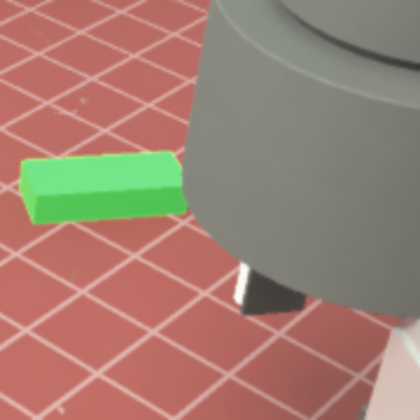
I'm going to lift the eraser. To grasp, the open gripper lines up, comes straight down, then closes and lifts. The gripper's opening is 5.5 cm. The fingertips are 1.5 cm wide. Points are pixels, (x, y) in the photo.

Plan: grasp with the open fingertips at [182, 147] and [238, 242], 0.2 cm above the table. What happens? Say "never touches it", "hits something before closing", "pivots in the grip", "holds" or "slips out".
never touches it
